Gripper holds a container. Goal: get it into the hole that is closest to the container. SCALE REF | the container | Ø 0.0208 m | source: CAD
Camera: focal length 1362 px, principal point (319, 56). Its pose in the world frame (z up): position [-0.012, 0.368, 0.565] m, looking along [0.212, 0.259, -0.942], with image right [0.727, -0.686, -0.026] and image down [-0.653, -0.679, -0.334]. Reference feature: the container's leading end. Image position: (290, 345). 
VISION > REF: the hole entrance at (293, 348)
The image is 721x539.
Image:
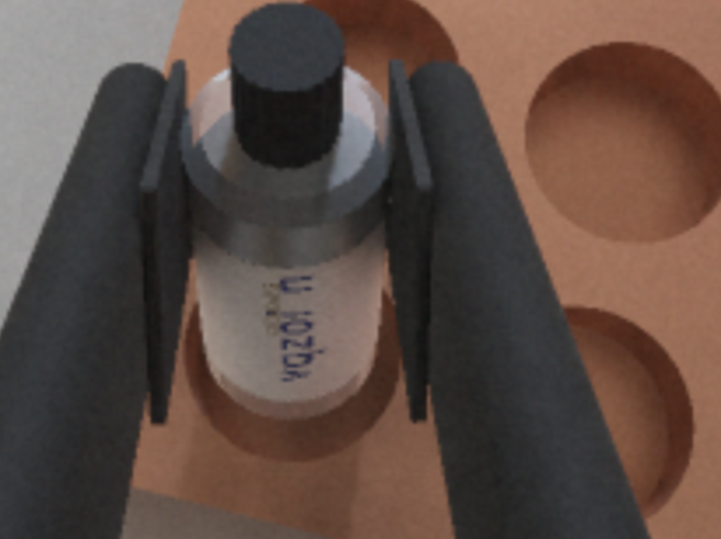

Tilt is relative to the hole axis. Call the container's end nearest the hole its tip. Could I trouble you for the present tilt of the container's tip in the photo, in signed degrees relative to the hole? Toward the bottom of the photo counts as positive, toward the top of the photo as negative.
+19.3°
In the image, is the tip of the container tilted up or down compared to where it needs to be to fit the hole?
down
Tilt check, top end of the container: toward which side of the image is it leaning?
Right
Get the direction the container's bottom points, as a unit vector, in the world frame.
[-0.25, -0.22, -0.94]
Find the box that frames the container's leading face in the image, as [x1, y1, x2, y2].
[222, 284, 359, 410]
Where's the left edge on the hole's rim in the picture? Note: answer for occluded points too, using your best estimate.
(184, 348)
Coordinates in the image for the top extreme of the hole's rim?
(293, 240)
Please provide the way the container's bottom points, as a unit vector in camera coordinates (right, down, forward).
[-0.01, 0.63, 0.78]
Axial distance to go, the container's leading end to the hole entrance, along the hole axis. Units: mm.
Unclear from nearly end-on: about 0 to 13 mm. A look from the side would settle it.
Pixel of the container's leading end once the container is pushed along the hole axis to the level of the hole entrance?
(292, 350)
